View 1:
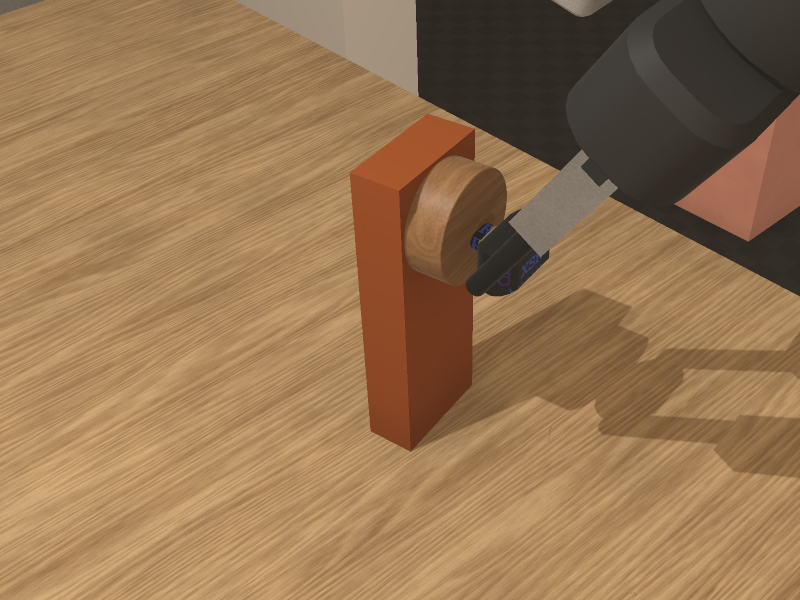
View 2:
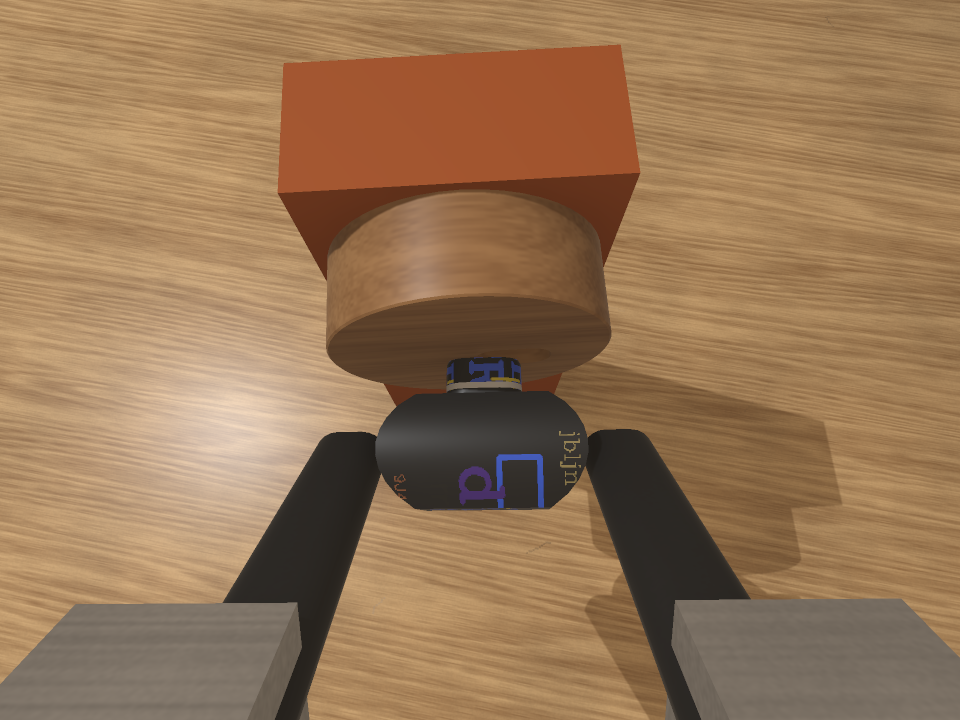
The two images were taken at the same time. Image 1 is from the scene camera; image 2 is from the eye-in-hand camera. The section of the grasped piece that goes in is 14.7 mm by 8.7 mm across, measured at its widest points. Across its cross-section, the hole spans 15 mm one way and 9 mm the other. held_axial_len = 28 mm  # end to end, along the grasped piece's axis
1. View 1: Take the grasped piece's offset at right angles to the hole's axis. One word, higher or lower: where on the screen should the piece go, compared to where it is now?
higher
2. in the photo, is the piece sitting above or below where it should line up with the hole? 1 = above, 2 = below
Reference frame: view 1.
2
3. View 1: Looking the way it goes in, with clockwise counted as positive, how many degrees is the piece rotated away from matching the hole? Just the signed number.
-4
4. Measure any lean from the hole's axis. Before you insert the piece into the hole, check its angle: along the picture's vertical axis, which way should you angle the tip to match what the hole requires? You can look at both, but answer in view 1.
Down
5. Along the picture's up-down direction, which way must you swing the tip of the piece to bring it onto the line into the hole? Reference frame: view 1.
Downward
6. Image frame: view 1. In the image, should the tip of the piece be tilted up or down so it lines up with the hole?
down
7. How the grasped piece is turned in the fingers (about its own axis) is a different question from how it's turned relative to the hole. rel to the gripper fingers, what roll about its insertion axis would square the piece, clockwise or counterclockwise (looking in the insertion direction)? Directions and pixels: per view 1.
clockwise
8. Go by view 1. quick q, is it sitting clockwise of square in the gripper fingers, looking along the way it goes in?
no
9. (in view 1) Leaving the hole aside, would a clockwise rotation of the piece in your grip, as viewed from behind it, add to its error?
No
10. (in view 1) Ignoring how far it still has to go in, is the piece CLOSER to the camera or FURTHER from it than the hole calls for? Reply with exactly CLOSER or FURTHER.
CLOSER
